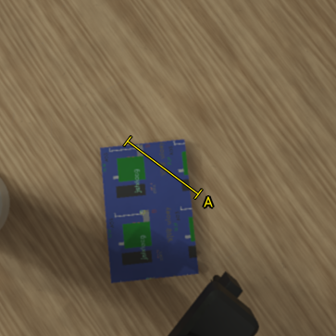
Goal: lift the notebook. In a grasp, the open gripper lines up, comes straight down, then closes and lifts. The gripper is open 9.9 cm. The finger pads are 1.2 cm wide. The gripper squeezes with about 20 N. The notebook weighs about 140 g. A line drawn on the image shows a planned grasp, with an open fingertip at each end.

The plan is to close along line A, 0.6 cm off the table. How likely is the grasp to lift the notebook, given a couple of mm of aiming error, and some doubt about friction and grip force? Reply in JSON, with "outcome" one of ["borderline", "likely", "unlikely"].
{"outcome": "unlikely"}
